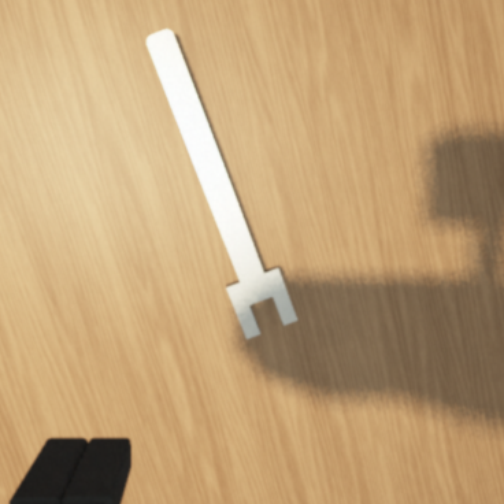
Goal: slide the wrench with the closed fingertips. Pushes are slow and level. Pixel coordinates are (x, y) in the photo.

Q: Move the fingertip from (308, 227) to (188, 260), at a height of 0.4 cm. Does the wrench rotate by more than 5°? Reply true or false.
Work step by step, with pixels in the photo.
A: In the photo, it goes mostly left.
The center of mass is at (223, 203).
The push's line passes below the center of mass.
Pushing left, below the center of mass, turns it clockwise.
Answer: true
